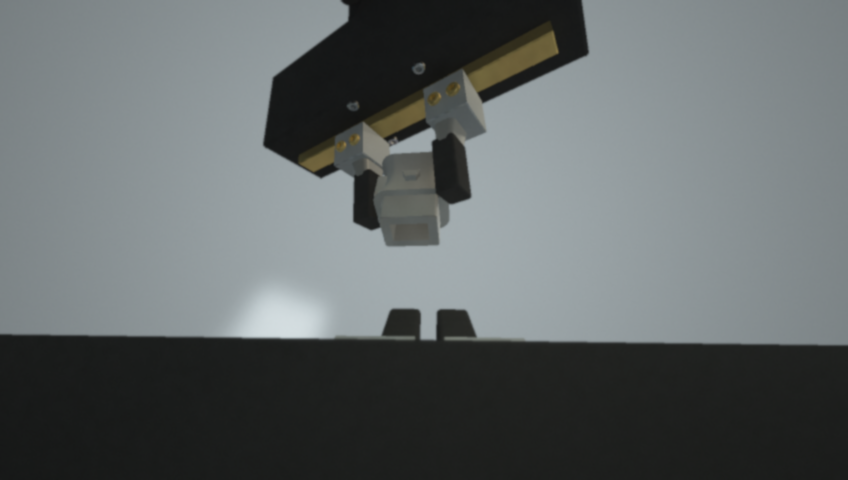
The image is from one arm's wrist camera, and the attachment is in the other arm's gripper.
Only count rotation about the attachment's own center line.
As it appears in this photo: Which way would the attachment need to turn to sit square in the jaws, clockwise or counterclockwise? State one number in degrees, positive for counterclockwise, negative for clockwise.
25
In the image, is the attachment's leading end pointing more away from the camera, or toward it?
toward
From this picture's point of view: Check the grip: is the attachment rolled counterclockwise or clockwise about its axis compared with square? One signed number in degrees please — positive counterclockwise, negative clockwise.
-25
